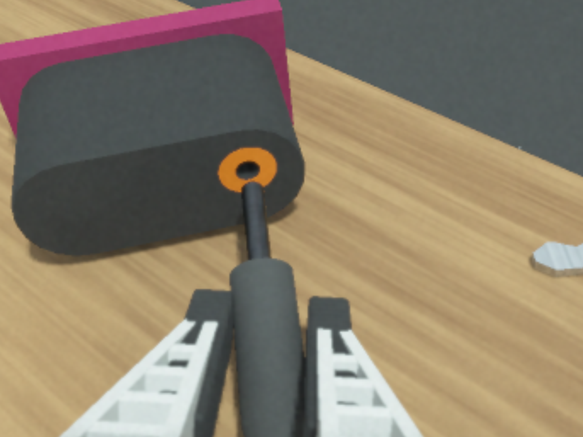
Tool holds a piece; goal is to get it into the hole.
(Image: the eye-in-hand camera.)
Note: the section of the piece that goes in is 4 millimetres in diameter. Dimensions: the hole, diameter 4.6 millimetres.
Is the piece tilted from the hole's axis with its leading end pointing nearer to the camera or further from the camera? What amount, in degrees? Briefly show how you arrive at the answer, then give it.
If it were straight, the piece would be seen about 43° from end-on
It's seen about 54° from end-on
Its back end leans 54 - 43 = 11° further from the camera, so its leading end points nearer to the camera
Answer: 11 degrees nearer

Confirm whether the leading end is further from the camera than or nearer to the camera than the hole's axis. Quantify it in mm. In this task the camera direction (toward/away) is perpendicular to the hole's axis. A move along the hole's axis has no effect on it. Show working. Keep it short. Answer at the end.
Leading end at (251, 186), hole at (247, 170)
Gap along the axis ≈ 4.4 mm
Pushed straight in, it lands at (247, 169)
Its miss has a component of 0.6 px nearer to the camera
Scale that way ≈ 4.12 px/mm
Offset = 0.6 / 4.12 = 0.1 mm
Answer: 0.1 mm nearer

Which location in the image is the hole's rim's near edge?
(245, 161)

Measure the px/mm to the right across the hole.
5.5

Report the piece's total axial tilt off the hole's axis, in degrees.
12
